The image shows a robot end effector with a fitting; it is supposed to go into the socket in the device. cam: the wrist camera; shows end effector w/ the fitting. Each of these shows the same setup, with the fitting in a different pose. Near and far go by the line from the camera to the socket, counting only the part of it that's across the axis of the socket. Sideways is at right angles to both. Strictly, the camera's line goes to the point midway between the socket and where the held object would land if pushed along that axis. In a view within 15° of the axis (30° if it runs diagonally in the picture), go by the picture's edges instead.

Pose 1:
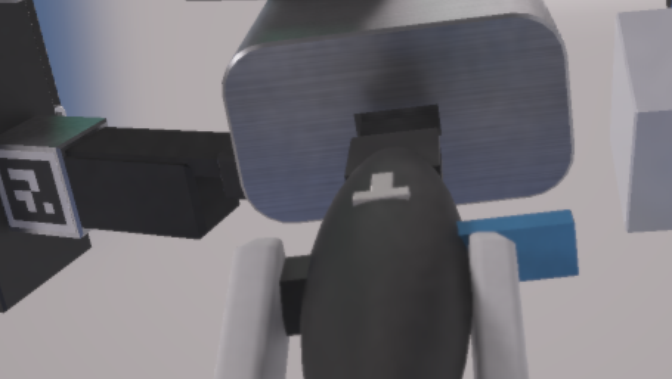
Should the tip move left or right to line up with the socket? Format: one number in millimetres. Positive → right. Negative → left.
0.0
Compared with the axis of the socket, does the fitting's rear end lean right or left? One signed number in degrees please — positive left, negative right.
0.1
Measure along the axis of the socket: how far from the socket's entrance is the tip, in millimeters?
6.6 mm

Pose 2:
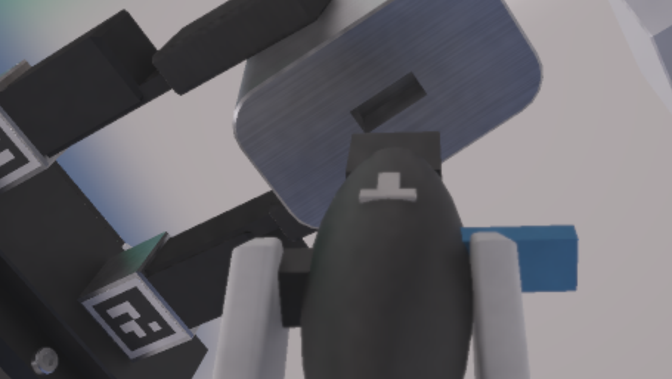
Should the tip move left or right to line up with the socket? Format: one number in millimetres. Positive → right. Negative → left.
0.5
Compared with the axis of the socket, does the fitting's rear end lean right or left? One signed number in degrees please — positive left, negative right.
7.3
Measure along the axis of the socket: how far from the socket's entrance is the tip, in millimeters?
22.5 mm

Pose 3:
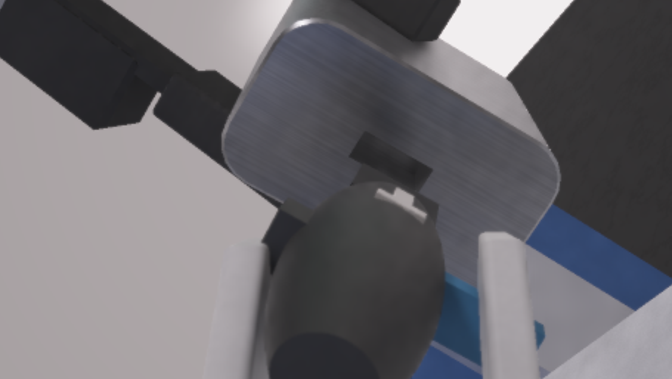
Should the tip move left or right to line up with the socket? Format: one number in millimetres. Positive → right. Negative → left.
0.0
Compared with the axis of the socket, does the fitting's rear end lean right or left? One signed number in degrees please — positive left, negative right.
6.1
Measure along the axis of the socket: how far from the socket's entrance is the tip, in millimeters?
11.4 mm

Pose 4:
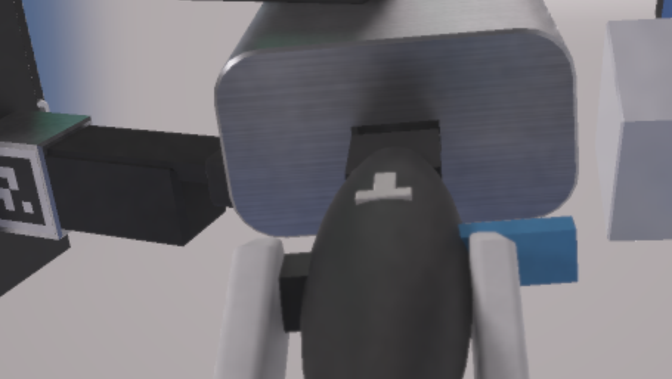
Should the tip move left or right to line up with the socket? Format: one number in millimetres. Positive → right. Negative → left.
-0.1
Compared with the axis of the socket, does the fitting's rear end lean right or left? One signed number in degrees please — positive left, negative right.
0.0
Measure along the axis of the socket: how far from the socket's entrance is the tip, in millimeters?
1.8 mm

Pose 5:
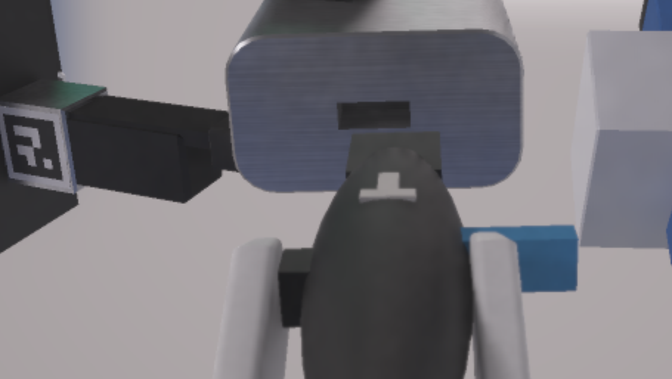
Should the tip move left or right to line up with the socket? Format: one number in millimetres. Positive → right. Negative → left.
-3.1
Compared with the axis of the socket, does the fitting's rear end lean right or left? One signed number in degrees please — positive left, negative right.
0.0
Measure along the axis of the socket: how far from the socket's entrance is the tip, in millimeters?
23.8 mm

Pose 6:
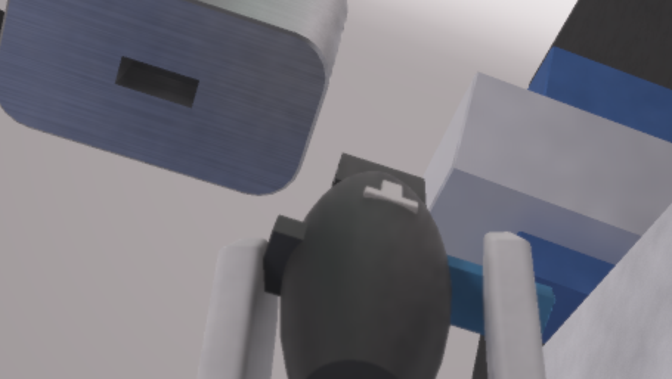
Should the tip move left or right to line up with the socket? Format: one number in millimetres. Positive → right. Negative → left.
-28.7
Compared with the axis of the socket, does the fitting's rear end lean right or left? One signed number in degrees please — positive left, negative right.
2.7
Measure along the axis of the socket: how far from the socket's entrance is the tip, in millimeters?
15.6 mm

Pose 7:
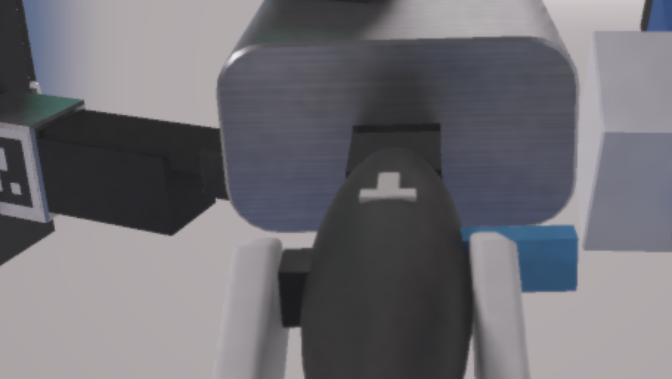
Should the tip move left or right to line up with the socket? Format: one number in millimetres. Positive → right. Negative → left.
0.0
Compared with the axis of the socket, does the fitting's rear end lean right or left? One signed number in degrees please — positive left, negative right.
0.0
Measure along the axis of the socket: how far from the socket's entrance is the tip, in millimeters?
1.8 mm

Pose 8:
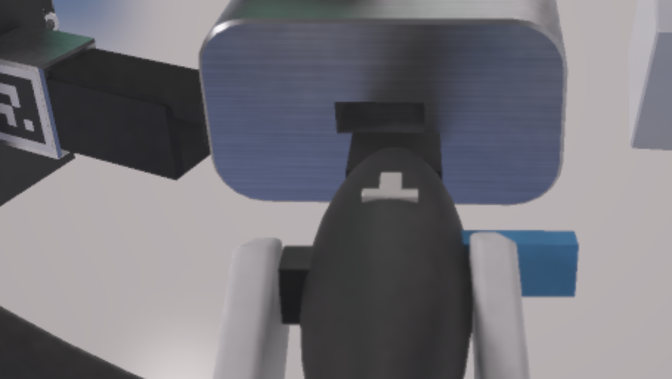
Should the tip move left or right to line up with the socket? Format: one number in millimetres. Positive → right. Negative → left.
-2.4
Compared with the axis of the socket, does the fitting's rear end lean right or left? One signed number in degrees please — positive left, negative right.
-2.5
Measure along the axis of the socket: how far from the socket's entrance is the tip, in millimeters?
1.5 mm
